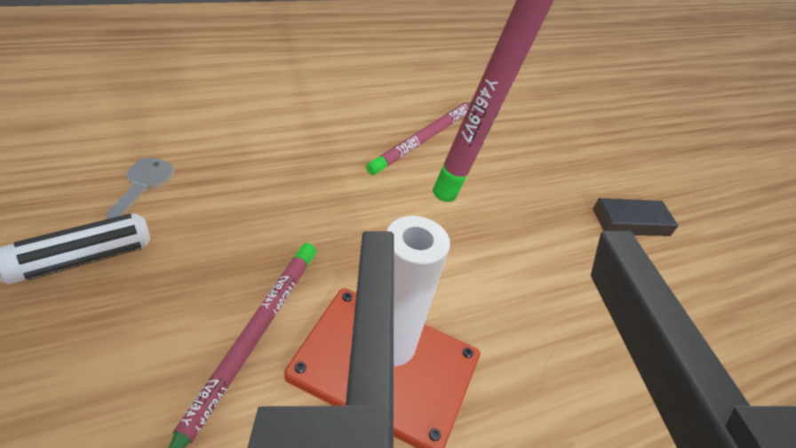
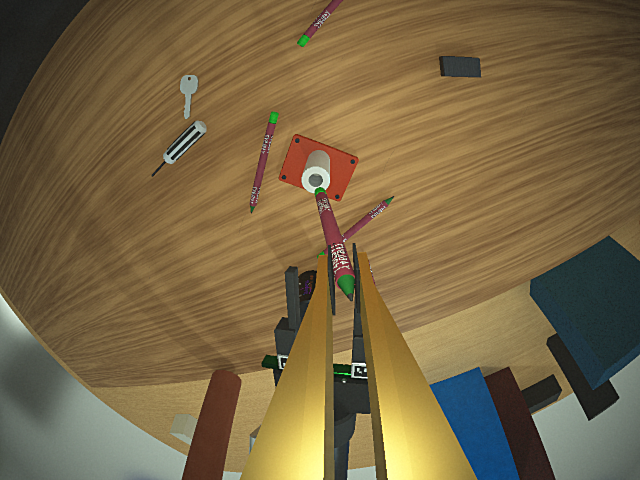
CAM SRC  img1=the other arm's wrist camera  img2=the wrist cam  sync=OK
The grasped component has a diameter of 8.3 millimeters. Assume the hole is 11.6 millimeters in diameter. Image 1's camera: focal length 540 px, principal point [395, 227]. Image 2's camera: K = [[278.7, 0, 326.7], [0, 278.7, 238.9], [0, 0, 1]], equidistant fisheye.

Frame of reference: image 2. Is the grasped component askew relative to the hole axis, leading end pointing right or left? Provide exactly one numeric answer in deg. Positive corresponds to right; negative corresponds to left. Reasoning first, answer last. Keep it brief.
Leading end at [319, 192]
50 mm back along its center line: [328, 220]
If it were straight, that would be at [317, 221]
The difference has a component of 11.0 px right
At about 1.77 px/mm, that's 11.0 / 1.77 = 6.2 mm
Its tail end leans asin(6.2 / 50) = 7° that way, so its leading end points left
So: -7

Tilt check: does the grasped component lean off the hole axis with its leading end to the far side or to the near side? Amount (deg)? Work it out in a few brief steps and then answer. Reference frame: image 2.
Leading end at [319, 192]
50 mm back along its center line: [328, 220]
If it were straight, that would be at [317, 221]
The difference has a component of 2.1 px to the near side
At about 1.59 px/mm, that's 2.1 / 1.59 = 1.3 mm
Its tail end leans asin(1.3 / 50) = 1° that way, so its leading end points to the far side
So: 1 deg to the far side
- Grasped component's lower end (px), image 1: [443, 195]
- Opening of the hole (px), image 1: [418, 238]
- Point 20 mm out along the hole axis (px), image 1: [429, 197]
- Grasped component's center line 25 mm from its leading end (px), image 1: [472, 133]
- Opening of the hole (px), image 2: [315, 180]
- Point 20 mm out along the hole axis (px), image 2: [314, 188]
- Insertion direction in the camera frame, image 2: [0.01, -0.49, 0.87]
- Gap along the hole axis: 23.2 mm
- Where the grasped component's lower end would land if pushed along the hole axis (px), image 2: [320, 182]
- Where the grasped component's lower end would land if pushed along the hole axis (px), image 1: [429, 243]
